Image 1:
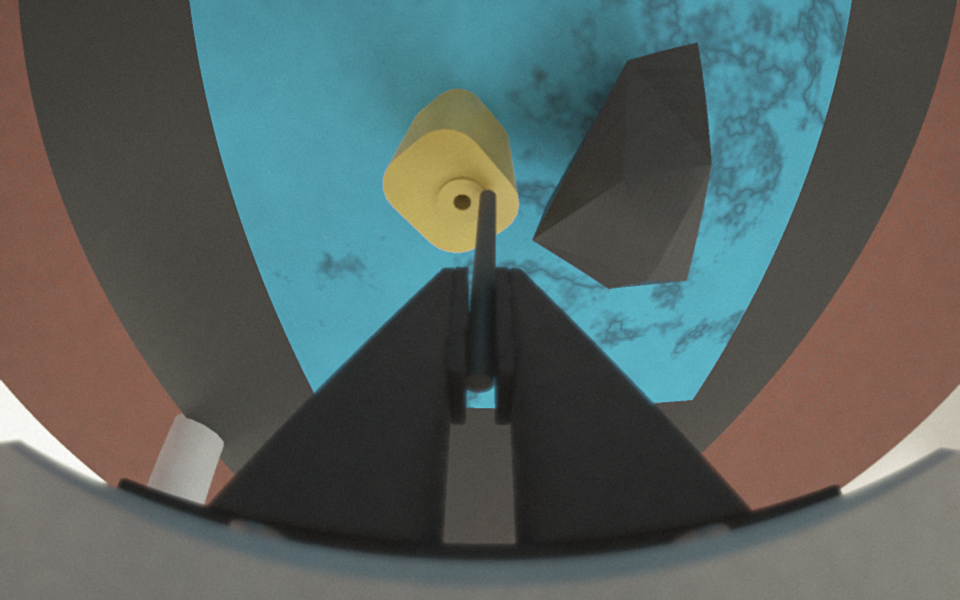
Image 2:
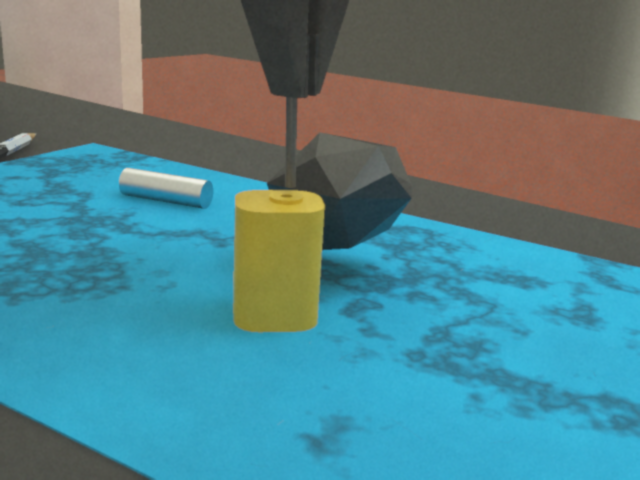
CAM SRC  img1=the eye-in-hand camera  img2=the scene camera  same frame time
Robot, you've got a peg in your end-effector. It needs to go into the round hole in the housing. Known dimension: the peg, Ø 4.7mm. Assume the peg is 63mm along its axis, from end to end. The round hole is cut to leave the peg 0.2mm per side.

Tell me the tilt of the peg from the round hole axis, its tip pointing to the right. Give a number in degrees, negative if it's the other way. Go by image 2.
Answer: 1.5
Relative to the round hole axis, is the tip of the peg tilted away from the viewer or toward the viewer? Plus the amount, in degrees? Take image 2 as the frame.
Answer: 1.0° away
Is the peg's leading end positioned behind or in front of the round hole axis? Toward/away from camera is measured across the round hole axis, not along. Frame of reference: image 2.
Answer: behind
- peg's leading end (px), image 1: (488, 197)
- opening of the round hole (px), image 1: (462, 202)
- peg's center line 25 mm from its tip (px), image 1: (485, 246)
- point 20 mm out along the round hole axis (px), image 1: (458, 240)
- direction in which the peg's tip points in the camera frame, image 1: [0.03, -0.66, 0.75]
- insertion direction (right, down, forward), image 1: [0.00, -0.67, 0.75]
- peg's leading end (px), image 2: (290, 186)
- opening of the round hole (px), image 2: (286, 195)
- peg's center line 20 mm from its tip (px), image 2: (291, 141)
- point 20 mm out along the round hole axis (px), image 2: (288, 149)
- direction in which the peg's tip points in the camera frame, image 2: [-0.03, 0.93, 0.36]
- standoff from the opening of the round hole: 0.2 cm
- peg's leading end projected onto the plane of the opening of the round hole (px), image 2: (290, 190)
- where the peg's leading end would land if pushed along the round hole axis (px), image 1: (488, 193)
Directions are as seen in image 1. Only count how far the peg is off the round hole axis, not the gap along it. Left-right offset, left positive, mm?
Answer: -7 mm
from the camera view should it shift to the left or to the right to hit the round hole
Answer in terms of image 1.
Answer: to the left
